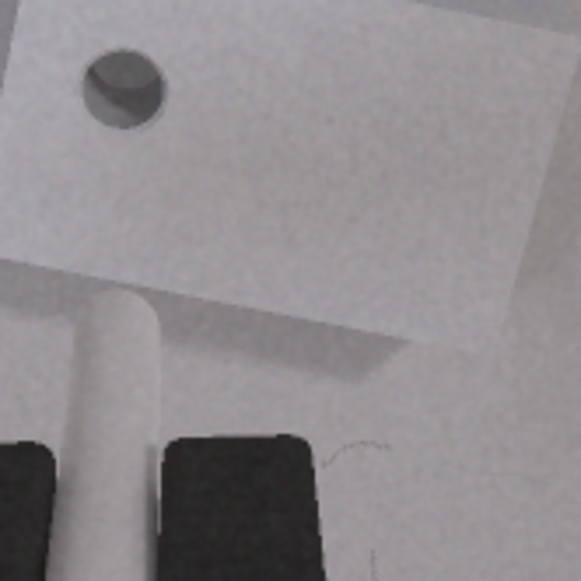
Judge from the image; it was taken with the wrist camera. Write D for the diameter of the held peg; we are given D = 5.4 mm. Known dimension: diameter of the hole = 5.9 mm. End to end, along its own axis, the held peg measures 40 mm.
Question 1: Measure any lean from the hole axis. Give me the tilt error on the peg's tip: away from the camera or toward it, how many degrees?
Away from the camera, 3°
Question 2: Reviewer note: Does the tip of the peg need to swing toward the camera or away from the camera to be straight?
The tip needs to swing 3° toward the camera.
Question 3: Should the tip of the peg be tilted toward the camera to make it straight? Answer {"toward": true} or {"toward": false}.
{"toward": true}
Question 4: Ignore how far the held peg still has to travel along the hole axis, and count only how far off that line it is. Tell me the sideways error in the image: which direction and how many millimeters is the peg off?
Right, 2 mm
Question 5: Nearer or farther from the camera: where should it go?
nearer
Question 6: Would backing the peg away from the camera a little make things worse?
Yes
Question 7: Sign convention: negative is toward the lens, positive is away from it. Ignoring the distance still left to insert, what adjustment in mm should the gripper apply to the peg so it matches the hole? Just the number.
-9
